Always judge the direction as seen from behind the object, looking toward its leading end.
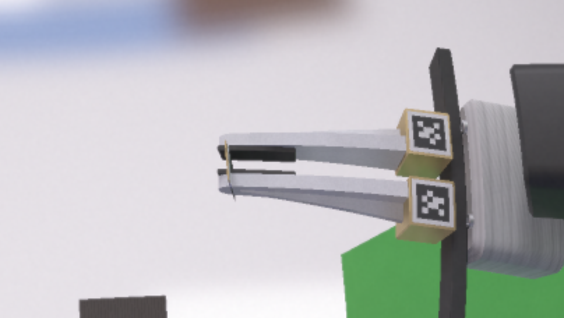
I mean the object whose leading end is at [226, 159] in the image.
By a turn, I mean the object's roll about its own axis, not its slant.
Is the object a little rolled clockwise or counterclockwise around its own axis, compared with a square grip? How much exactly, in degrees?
5 deg clockwise

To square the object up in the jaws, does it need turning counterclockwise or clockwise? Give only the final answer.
counterclockwise

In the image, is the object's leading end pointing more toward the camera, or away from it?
toward
